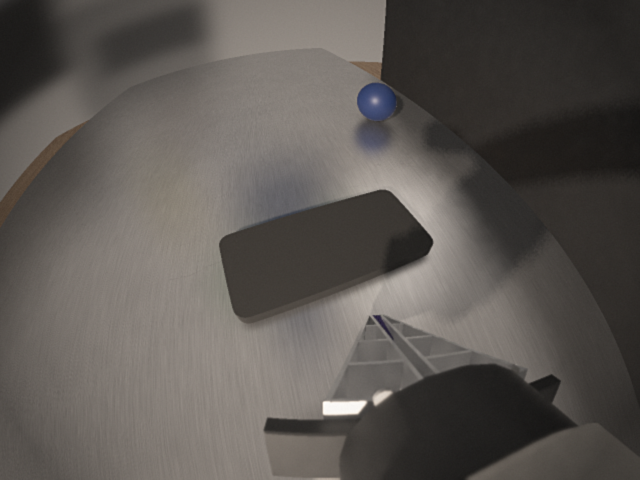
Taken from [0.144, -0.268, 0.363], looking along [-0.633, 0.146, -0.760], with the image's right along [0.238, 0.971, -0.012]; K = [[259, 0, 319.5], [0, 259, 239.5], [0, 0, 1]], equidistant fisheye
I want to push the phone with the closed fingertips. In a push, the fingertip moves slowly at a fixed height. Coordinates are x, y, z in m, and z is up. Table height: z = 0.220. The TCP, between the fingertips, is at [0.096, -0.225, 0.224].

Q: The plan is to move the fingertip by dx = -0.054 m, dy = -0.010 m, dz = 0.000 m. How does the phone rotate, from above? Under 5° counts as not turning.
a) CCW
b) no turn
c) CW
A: b

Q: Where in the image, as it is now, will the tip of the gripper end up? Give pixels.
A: [334, 253]
